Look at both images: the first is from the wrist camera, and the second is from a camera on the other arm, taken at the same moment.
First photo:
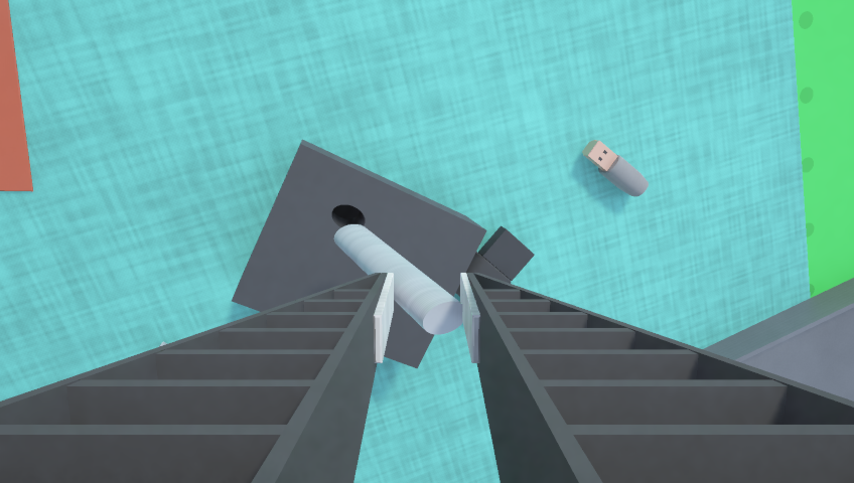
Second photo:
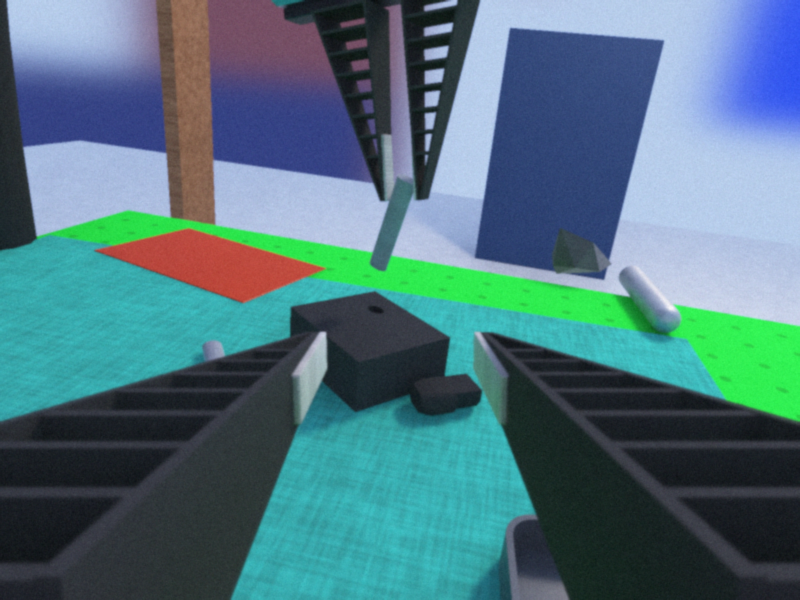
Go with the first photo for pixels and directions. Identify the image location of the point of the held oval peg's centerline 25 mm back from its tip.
(384,265)
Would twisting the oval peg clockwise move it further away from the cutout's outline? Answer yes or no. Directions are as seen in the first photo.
No
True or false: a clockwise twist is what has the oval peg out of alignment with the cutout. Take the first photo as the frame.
False
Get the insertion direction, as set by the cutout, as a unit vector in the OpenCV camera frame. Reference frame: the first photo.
[-0.20, -0.23, 0.95]
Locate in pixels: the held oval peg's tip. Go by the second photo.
(377,266)
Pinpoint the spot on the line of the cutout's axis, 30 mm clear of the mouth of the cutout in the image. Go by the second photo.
(379,263)
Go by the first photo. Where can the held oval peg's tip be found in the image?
(351,236)
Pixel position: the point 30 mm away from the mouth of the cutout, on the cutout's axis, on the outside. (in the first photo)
(354,236)
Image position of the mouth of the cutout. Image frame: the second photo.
(375,309)
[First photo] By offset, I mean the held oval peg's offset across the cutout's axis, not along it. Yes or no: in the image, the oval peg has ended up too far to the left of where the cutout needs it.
Yes
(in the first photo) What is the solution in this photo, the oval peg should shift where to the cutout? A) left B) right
B
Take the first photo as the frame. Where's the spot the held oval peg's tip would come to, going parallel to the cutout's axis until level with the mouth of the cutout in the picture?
(346,218)
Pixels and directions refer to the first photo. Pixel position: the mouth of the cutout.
(348,217)
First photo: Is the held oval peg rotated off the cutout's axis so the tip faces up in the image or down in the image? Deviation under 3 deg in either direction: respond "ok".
Up
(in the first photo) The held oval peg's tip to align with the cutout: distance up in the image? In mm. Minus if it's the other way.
0.4
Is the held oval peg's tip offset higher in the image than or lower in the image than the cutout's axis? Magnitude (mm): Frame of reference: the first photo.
0.4 mm lower
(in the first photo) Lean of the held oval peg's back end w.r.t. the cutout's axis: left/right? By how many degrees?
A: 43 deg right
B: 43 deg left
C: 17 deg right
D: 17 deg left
C
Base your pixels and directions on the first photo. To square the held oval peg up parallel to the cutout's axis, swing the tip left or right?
Right
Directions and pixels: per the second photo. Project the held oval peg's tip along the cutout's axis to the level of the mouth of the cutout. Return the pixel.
(374,309)
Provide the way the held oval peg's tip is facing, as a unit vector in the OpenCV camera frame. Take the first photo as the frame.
[-0.48, -0.32, 0.82]
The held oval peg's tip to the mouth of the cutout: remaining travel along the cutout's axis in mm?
28.5 mm
